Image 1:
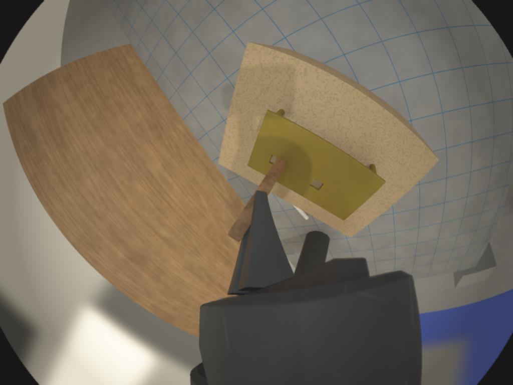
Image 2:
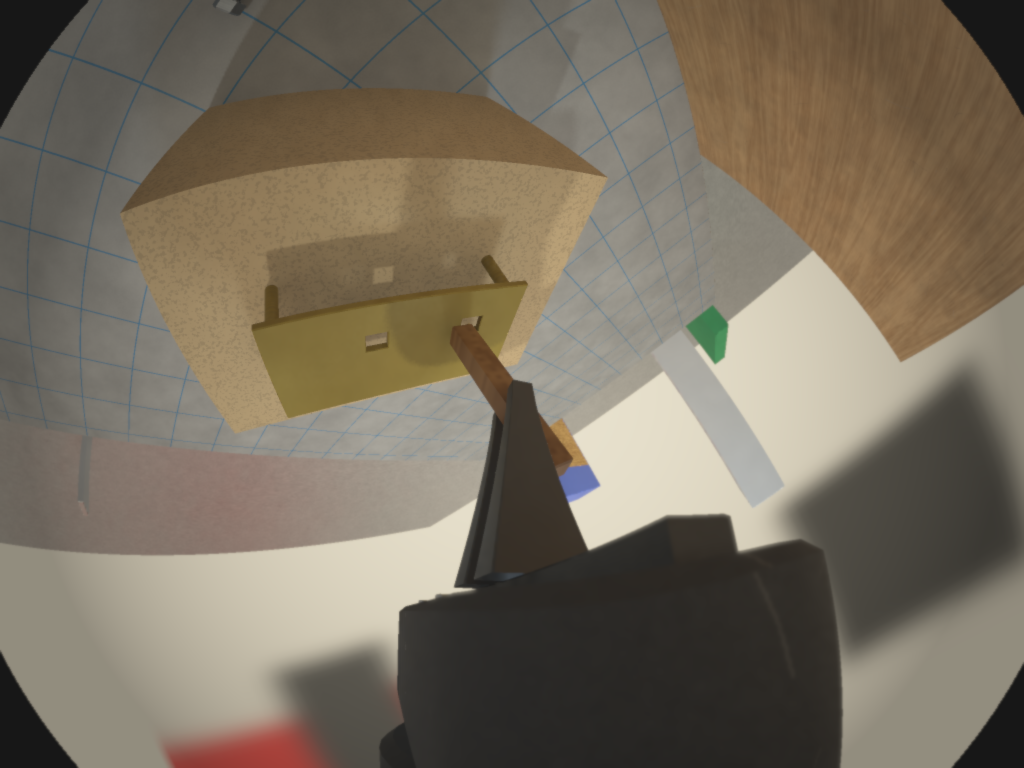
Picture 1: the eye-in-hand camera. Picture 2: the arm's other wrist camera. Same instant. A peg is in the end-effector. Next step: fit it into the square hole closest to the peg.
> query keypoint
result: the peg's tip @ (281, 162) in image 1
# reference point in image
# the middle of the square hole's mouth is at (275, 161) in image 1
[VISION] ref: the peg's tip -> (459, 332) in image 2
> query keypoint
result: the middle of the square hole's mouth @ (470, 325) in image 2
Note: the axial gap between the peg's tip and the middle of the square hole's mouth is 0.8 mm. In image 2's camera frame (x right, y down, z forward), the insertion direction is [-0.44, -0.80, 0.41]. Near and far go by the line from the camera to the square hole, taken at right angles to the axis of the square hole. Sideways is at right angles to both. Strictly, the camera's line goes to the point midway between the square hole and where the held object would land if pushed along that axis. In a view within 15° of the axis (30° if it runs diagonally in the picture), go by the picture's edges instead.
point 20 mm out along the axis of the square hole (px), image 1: (265, 176)
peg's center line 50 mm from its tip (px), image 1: (246, 217)
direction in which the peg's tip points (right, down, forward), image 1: [0.47, -0.73, 0.50]
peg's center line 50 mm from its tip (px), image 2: (531, 434)
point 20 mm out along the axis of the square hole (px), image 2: (492, 366)
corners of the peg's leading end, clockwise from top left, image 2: (453, 326), (469, 324), (466, 338), (450, 341)
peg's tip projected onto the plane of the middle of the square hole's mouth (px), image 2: (459, 331)
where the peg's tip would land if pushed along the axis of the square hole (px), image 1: (281, 162)
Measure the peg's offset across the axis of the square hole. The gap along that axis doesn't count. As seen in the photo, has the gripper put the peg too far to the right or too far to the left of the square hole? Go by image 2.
It has put it too far to the left.
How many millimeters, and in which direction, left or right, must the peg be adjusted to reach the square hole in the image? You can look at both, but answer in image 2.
5 mm, right
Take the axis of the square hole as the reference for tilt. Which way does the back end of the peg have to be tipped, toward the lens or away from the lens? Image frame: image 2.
Away from the lens
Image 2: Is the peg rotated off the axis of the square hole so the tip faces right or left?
left
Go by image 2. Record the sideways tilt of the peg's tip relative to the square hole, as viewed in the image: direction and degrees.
Left, 6°
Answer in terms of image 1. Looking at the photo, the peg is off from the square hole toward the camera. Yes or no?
Yes
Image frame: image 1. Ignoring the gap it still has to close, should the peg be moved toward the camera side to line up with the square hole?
No
